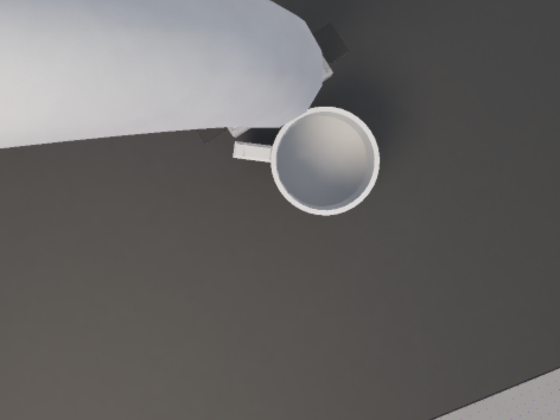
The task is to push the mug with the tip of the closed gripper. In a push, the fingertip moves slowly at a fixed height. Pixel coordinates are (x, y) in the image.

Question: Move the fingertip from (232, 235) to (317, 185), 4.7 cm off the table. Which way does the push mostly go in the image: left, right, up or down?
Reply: right

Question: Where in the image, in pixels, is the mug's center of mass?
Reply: (315, 160)

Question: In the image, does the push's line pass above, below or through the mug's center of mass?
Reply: Below it

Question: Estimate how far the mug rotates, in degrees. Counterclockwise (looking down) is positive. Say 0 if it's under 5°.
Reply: 13
